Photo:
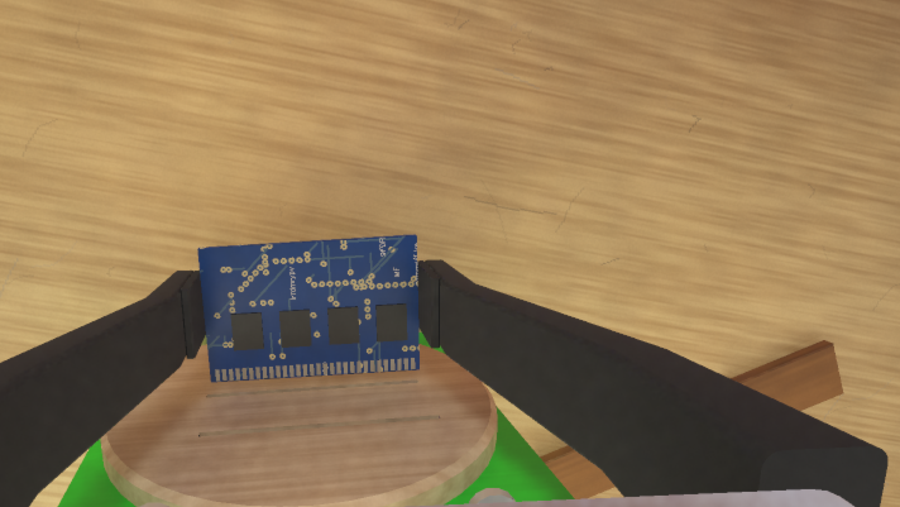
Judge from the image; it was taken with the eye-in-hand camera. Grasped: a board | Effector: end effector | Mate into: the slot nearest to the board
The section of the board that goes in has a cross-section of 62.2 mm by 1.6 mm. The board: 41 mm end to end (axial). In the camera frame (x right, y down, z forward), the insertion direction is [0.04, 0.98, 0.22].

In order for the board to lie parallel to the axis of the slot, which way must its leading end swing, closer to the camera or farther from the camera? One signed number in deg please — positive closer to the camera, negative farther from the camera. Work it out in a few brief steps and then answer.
Leading end at [315, 375]
30 mm back along its center line: [309, 278]
If it were straight, that would be at [311, 278]
The difference has a component of 0.2 px farther from the camera
At about 0.87 px/mm, that's 0.2 / 0.87 = 0.2 mm
Its back end leans asin(0.2 / 30) = 0° that way
=> 0
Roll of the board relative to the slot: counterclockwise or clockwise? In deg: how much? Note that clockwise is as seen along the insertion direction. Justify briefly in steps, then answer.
Across its leading end, its midline runs from [214, 381] to [415, 369]
Matched to the slot, that would run from [214, 384] to [414, 366]
So it's rolled about 4° clockwise
=> 4° clockwise
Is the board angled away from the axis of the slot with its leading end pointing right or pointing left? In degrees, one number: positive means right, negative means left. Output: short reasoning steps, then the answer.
Leading end at [315, 375]
30 mm back along its center line: [309, 278]
If it were straight, that would be at [311, 278]
The difference has a component of 1.9 px left
At about 3.47 px/mm, that's 1.9 / 3.47 = 0.5 mm
Its back end leans asin(0.5 / 30) = 1° that way, so its leading end points right
=> 1
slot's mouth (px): [313, 388]
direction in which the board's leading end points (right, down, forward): [0.06, 0.98, 0.21]
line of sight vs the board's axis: 67°
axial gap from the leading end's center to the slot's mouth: 3.1 mm
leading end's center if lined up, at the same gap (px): [313, 378]
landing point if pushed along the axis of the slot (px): [315, 384]
